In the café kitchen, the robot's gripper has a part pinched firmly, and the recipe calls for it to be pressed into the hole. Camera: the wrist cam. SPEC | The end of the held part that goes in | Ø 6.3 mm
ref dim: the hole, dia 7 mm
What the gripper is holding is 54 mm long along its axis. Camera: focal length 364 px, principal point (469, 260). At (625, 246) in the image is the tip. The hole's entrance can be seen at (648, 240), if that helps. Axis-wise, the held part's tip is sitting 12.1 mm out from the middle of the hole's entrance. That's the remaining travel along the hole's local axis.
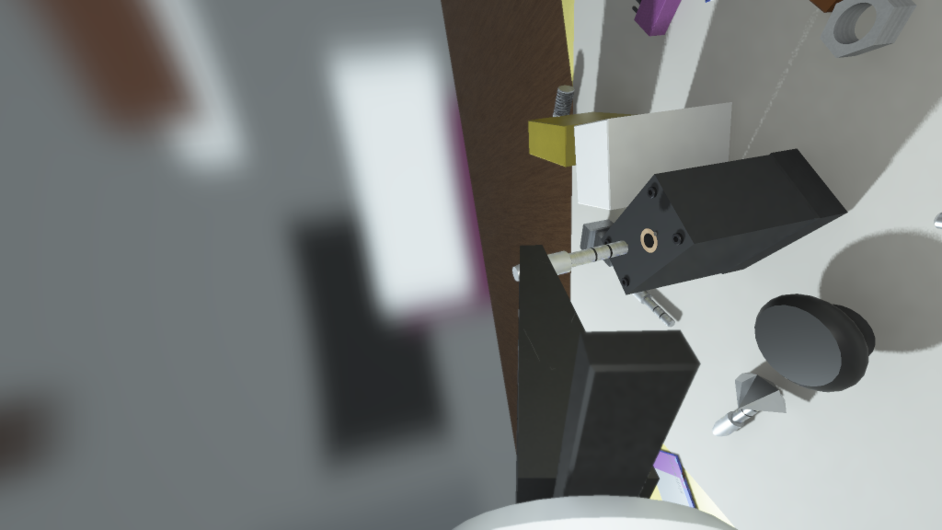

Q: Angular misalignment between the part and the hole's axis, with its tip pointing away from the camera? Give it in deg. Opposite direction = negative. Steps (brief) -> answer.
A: Tip at (625, 246)
50 mm back along its center line: (523, 272)
If it were straight, that would be at (520, 268)
The difference has a component of 1.9 px toward the camera
At about 0.72 px/mm, that's 1.9 / 0.72 = 2.6 mm
Its rear end leans asin(2.6 / 50) = 3° that way, so its tip points away from the camera
Final answer: 3
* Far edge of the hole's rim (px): (644, 241)
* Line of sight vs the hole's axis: 54 degrees
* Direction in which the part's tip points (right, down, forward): [0.95, -0.22, 0.22]
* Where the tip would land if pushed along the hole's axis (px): (648, 241)
